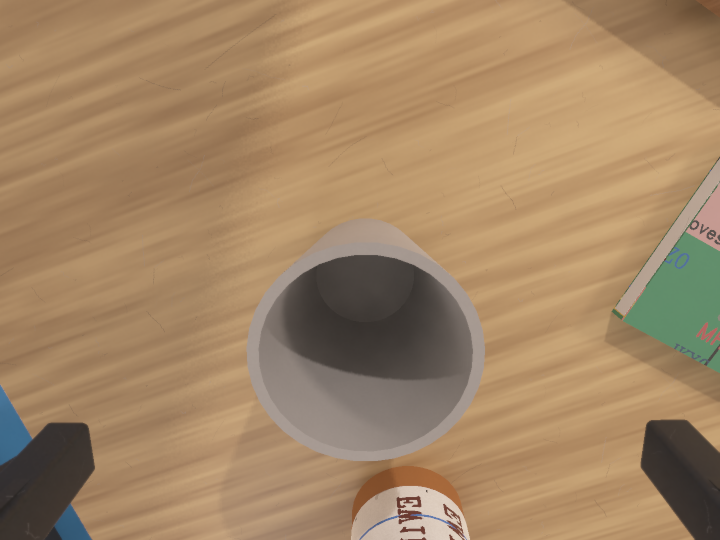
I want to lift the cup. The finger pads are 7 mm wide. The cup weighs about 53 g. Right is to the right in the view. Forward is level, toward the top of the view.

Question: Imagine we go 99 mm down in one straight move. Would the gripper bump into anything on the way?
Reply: No
